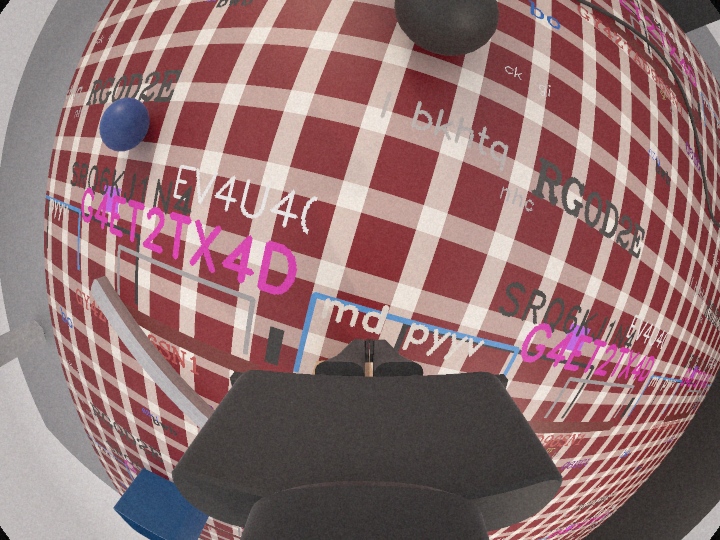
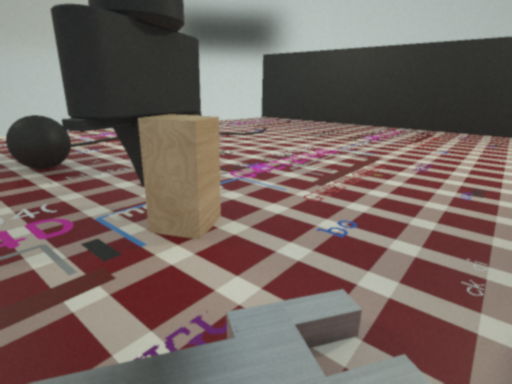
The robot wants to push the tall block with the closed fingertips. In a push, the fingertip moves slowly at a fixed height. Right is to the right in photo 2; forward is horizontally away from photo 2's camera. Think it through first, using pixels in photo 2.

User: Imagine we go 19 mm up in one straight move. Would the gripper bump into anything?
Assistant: Path of the gripper's tip: [153, 185] to [151, 159]
Height above the table: 18 mm to 37 mm
Nothing is in the way.
Answer: No.
